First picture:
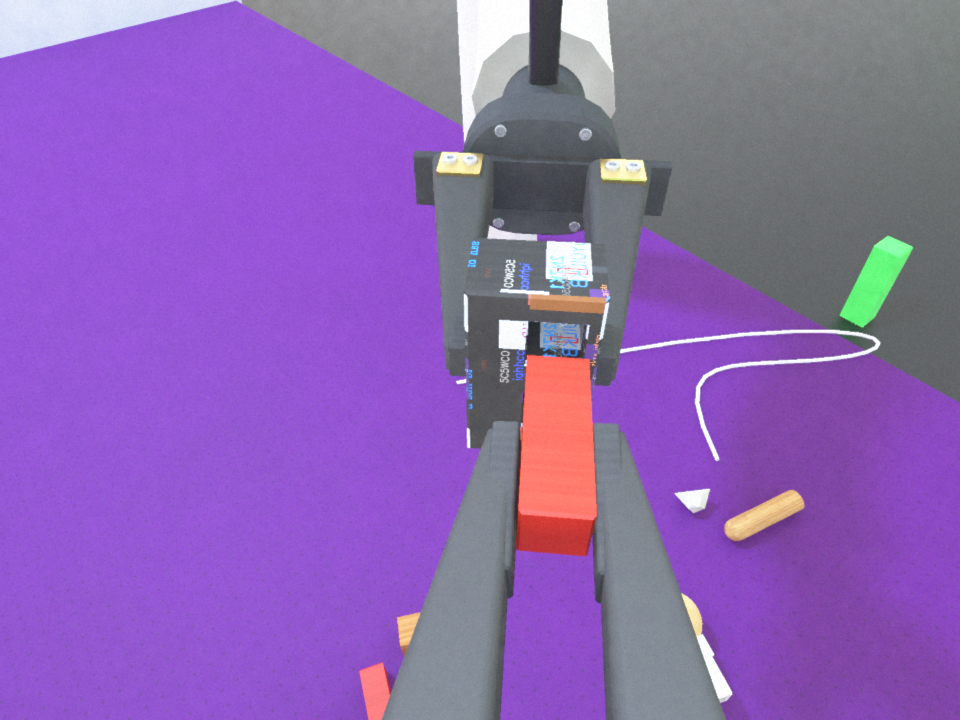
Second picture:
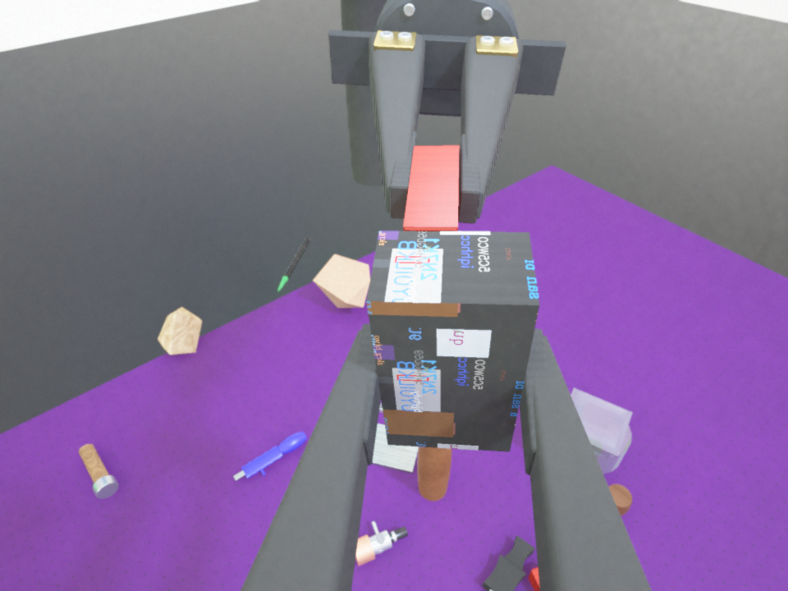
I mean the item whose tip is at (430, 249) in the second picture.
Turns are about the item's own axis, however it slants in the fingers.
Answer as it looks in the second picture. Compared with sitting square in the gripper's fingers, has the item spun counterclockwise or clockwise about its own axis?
counterclockwise
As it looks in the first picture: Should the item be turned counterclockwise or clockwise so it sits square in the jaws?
counterclockwise
